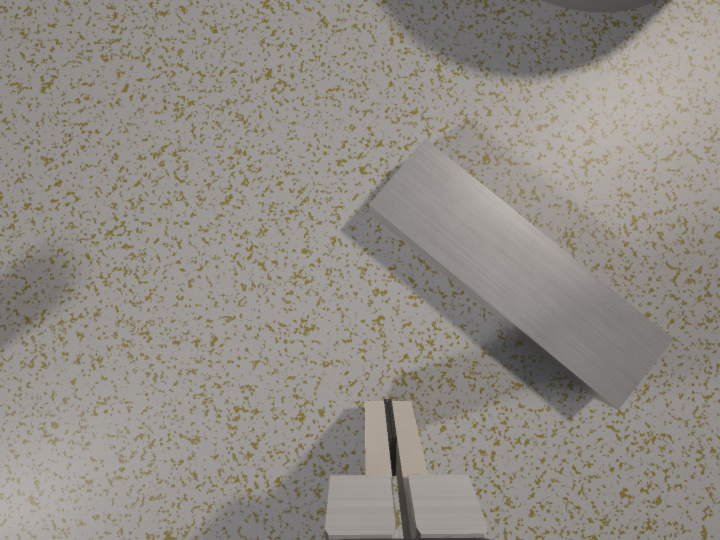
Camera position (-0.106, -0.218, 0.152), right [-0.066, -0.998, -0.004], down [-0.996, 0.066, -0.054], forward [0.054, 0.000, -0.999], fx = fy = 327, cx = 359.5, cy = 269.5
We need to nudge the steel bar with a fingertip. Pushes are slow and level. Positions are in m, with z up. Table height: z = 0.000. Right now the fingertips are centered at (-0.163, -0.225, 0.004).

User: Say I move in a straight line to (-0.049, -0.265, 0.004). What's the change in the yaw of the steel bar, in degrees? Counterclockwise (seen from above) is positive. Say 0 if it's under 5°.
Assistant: -36

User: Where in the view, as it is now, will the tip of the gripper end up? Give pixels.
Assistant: (455, 156)

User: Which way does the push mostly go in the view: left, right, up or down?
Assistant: up

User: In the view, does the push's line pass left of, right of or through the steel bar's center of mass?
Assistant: Left of it

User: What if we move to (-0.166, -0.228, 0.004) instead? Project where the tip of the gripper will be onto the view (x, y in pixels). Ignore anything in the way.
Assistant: (393, 423)

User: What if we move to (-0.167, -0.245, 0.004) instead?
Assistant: (433, 422)

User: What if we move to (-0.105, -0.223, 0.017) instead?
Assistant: (374, 284)
